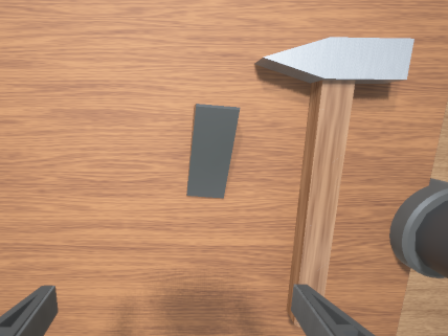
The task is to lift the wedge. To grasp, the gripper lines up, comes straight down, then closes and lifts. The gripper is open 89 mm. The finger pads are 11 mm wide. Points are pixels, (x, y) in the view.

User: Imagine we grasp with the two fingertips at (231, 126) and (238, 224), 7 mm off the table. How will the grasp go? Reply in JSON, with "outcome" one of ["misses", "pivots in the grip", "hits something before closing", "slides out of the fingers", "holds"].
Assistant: {"outcome": "hits something before closing"}
